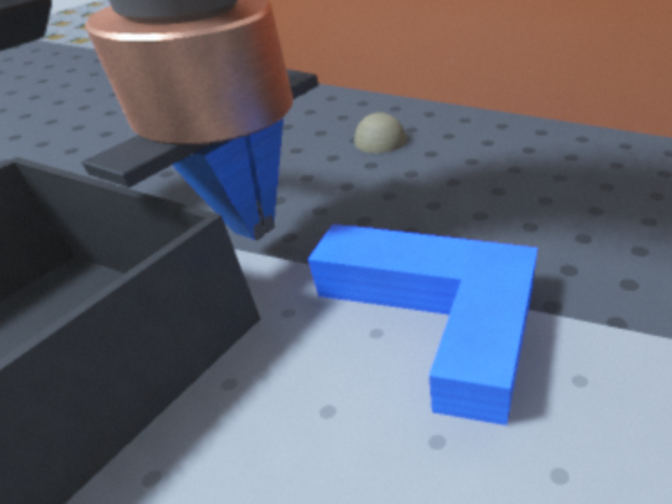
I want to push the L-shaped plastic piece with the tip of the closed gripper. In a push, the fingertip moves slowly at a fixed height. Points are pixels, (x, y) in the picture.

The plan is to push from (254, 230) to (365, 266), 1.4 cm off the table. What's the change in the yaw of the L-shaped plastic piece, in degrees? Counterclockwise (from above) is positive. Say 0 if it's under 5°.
0
